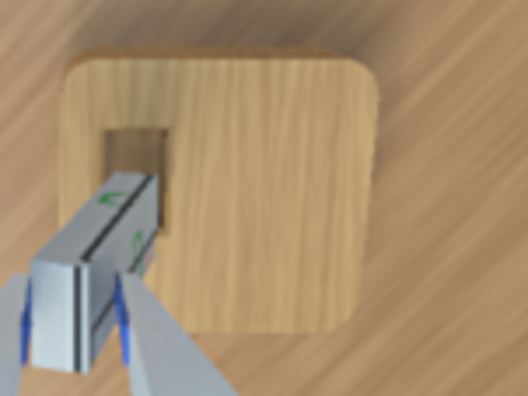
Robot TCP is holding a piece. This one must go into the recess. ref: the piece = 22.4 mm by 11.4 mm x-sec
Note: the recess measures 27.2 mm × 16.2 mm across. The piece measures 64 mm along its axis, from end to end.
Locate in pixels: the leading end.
[135, 214]
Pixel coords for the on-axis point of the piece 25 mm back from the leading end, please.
[110, 248]
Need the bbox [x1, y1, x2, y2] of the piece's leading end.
[114, 172, 158, 257]
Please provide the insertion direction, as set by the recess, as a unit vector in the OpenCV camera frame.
[0.00, -0.28, 0.96]
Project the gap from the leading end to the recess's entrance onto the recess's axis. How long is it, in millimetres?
Unclear at this size: about 0 to 20 mm. A closer look would settle it.
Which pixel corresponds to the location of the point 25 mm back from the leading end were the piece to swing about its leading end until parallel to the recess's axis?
[143, 248]
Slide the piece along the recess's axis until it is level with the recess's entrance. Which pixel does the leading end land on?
[134, 210]
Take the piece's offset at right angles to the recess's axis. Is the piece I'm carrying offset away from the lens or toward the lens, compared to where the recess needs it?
It's offset away from the lens.
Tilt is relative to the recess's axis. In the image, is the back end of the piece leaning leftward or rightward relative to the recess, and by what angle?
Leftward, 17°
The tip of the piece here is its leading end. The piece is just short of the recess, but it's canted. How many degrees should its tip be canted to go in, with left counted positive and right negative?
+17°
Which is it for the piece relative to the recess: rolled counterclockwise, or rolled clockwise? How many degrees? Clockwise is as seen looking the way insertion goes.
0°
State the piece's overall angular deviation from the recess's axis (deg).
18
